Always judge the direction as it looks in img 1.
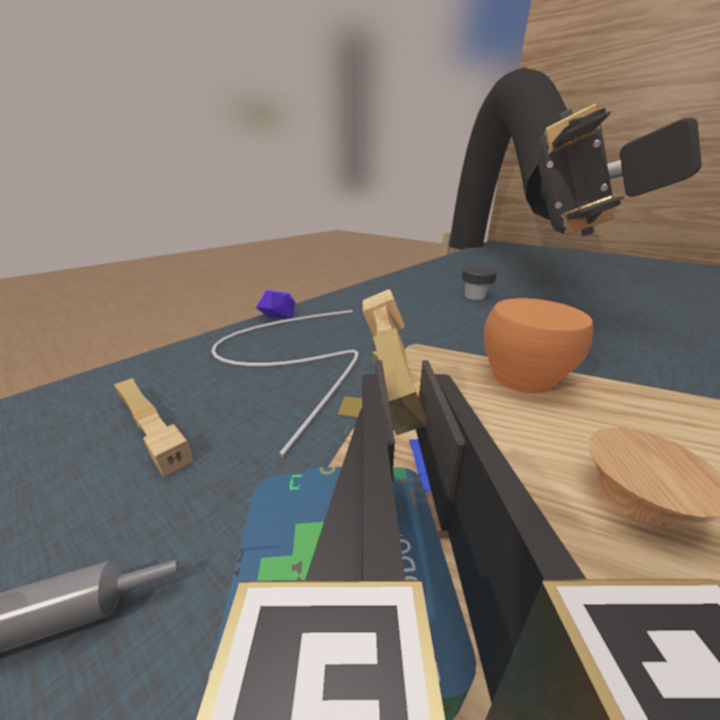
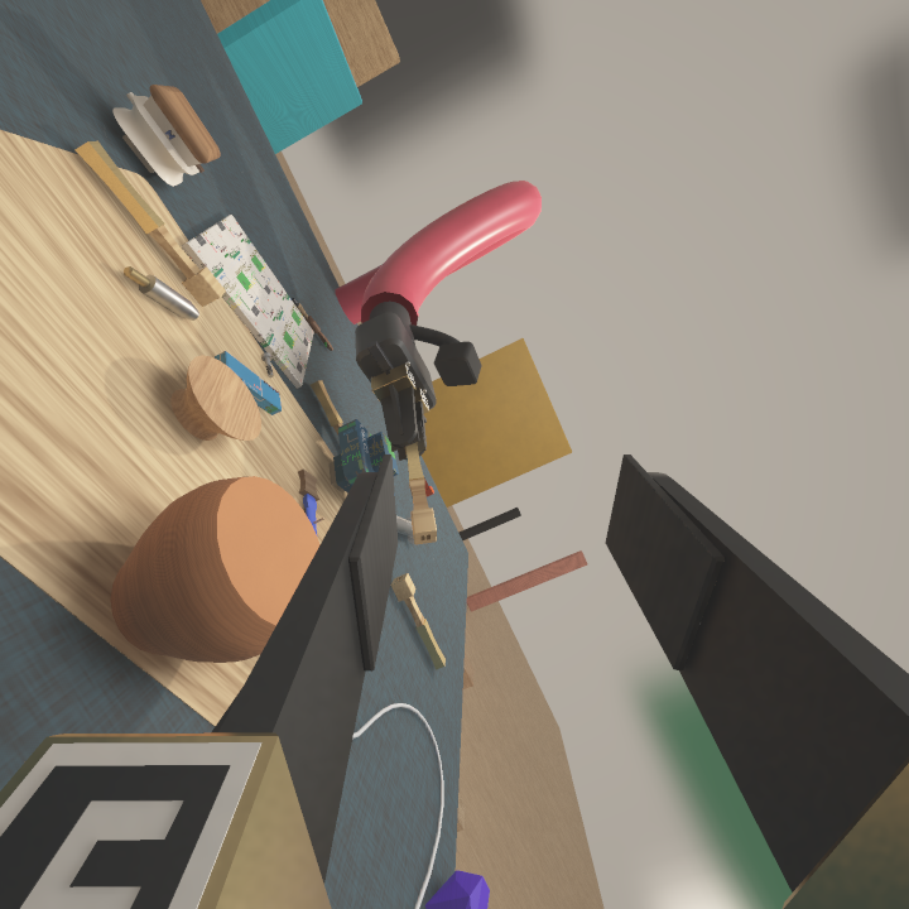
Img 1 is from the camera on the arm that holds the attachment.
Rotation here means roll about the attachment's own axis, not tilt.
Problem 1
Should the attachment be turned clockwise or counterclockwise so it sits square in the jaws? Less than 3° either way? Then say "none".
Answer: Clockwise
